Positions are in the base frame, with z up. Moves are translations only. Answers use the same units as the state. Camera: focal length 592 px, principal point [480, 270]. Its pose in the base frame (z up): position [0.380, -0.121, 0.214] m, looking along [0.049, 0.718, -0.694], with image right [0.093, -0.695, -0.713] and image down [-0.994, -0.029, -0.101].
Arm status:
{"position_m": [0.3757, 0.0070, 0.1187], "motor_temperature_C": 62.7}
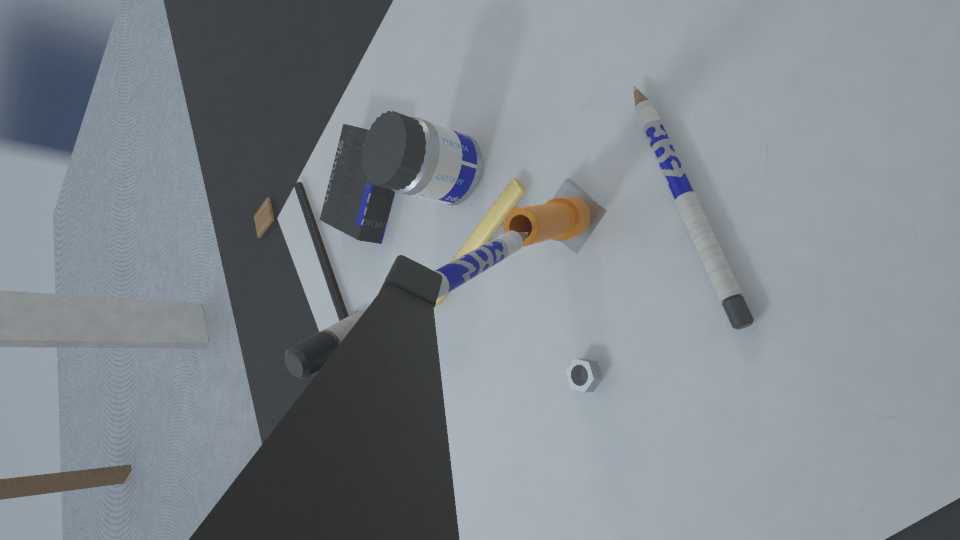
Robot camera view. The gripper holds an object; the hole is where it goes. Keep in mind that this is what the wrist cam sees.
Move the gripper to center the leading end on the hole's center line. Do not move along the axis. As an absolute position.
[0.3777, 0.0096, 0.1201]
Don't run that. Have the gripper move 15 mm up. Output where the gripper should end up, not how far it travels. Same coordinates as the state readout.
[0.3757, 0.0070, 0.1337]
